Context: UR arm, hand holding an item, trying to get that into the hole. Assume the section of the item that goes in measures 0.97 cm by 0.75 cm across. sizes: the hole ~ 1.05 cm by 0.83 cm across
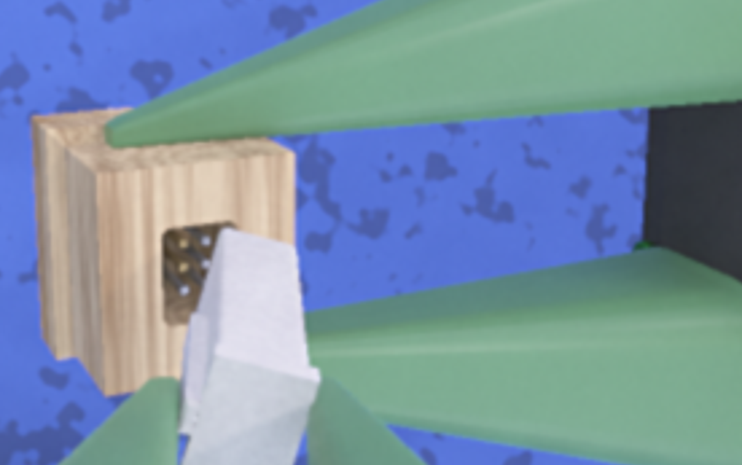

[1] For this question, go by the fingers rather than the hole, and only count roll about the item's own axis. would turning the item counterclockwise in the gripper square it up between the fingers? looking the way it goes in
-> yes
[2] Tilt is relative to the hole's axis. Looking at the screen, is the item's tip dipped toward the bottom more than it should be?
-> No
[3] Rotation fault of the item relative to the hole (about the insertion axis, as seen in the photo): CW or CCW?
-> CW
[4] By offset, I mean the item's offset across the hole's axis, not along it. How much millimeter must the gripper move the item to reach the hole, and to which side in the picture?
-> 1.6 mm to the left
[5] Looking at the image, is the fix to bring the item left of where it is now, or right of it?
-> The fix is to bring it left.
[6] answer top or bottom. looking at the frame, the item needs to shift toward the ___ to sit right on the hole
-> bottom
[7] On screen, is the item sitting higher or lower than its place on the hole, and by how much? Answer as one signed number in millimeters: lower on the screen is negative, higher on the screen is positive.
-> +1.7 mm
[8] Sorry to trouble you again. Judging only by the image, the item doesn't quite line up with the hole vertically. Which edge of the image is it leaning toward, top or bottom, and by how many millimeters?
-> Top, 1.7 mm
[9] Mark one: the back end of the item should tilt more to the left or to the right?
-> right
